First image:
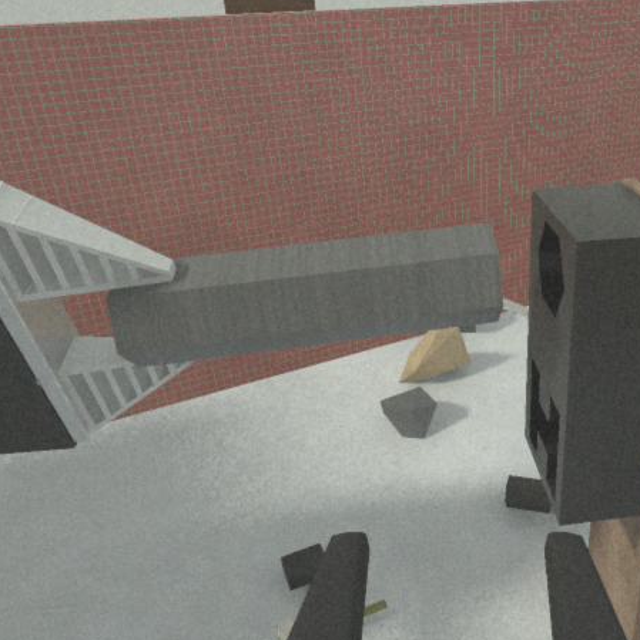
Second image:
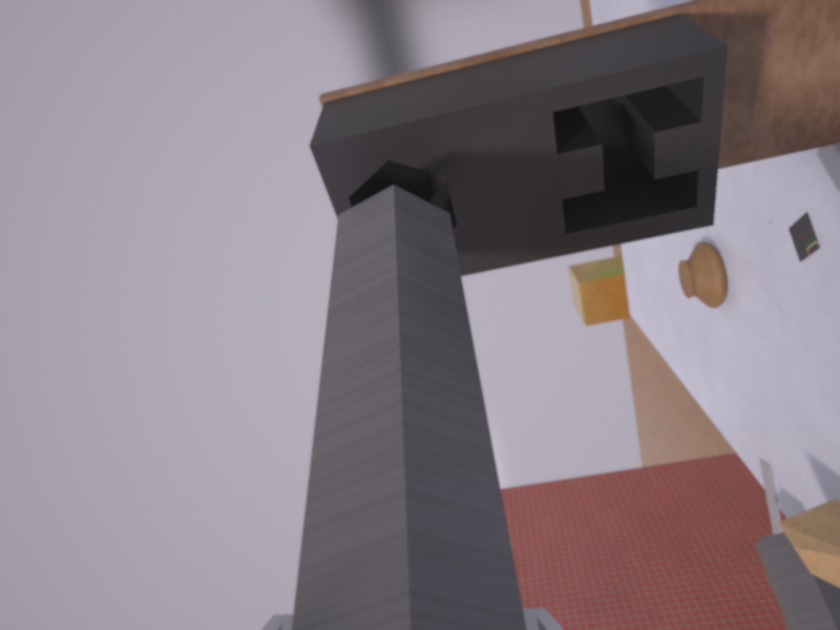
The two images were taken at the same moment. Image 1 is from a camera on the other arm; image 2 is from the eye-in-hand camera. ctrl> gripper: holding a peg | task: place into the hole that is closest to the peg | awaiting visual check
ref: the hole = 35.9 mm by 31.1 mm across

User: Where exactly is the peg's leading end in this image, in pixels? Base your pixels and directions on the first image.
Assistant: (493, 273)
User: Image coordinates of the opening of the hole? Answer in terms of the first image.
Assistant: (550, 269)
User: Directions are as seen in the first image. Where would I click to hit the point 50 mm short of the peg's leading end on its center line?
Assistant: (350, 290)
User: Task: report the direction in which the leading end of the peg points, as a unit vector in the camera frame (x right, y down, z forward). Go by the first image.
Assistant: [0.99, -0.12, 0.10]
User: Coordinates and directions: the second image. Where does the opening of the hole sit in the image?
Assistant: (403, 211)
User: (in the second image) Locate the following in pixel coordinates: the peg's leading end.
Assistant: (394, 241)
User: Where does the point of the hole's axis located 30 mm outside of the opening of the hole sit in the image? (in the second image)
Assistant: (402, 265)
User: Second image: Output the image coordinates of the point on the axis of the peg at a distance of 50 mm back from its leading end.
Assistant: (399, 362)
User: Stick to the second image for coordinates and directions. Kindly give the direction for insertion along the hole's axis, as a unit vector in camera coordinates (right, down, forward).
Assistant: [-0.02, -0.63, 0.78]
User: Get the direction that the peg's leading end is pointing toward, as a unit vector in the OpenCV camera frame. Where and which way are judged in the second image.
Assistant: [-0.07, -0.62, 0.78]
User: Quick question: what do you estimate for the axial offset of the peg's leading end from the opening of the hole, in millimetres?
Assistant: 21.5 mm
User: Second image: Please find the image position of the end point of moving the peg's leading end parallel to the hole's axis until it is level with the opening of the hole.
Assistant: (396, 204)
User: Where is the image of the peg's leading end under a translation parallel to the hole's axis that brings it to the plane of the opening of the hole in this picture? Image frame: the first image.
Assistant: (552, 268)
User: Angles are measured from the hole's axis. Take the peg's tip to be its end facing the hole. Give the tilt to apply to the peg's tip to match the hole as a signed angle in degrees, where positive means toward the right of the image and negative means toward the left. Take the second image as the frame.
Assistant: +3°
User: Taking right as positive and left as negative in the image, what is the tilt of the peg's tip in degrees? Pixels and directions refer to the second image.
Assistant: -3°
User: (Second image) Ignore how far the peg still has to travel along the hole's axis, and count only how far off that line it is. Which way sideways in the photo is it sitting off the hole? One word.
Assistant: left
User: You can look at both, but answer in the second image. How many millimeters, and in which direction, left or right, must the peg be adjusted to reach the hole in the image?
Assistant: 2.3 mm, right
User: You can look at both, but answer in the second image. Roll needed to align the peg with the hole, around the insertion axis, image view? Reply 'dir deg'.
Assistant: ccw 14
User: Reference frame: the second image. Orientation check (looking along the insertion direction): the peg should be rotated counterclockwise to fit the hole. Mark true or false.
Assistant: True
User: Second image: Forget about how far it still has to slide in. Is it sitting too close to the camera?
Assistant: Yes
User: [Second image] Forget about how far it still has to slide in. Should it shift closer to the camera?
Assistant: No
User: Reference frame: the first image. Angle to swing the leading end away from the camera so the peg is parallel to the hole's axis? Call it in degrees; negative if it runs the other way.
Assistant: 1
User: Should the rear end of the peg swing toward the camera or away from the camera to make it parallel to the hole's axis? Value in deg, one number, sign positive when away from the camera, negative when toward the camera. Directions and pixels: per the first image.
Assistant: -1
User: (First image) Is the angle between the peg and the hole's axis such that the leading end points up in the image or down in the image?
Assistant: Up
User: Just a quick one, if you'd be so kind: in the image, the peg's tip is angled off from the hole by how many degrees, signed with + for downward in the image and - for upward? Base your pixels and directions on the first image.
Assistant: -2°
